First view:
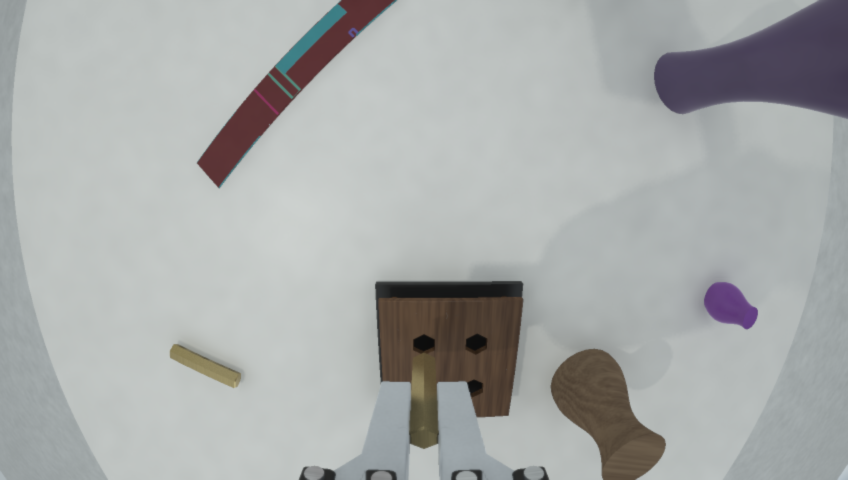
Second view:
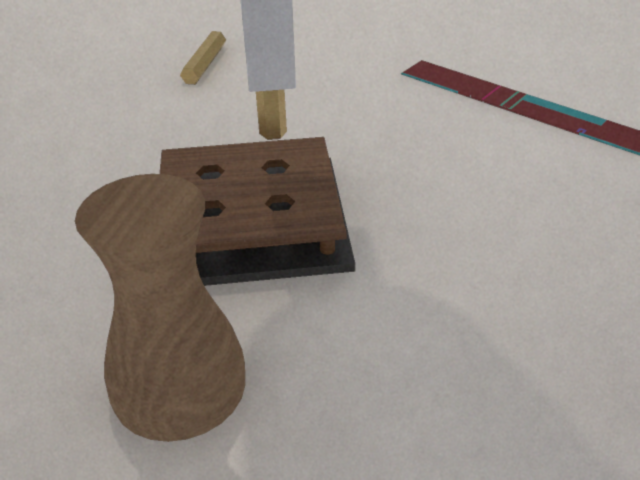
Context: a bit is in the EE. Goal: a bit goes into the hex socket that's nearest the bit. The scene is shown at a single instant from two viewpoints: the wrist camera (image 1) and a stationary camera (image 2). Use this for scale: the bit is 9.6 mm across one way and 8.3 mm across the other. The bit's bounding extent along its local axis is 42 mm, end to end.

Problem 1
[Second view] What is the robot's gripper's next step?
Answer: It's lined up and straight, so push it straight in.
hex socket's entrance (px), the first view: (424, 344)
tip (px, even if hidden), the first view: (424, 362)
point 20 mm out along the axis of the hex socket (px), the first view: (424, 372)
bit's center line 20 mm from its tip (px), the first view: (424, 394)
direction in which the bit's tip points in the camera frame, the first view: [0.00, -0.24, 0.97]
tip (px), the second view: (273, 134)
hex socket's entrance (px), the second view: (275, 166)
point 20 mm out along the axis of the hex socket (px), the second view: (271, 117)
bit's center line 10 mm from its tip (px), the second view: (271, 108)
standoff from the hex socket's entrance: 13.4 mm
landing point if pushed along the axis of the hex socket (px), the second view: (275, 166)
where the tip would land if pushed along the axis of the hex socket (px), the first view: (424, 344)
